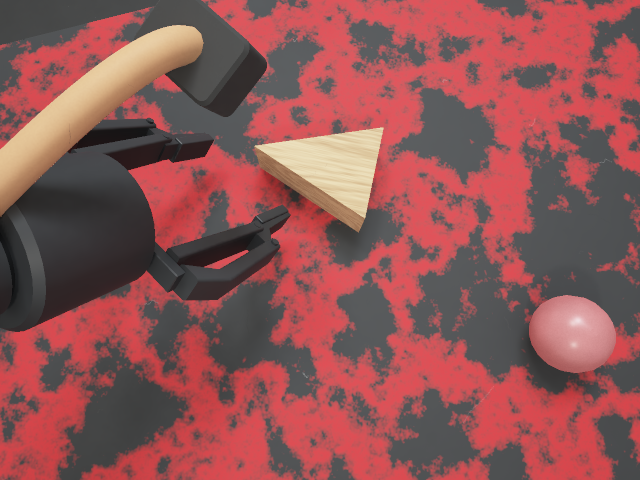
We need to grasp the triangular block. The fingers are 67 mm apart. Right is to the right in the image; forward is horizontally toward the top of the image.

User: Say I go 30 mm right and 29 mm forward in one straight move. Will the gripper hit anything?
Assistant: Yes
